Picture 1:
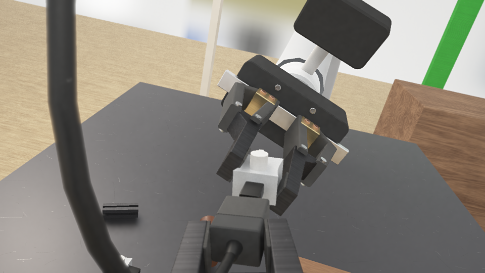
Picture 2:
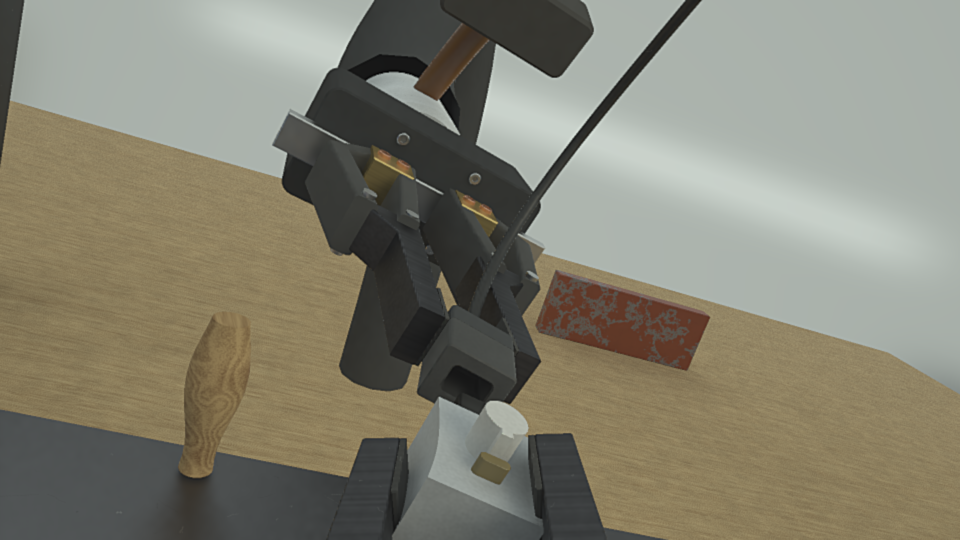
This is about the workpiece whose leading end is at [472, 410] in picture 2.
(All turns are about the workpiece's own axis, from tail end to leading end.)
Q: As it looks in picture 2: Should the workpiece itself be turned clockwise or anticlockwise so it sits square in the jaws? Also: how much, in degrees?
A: 29° anticlockwise
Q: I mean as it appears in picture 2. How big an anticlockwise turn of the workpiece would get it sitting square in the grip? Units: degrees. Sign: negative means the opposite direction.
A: 29
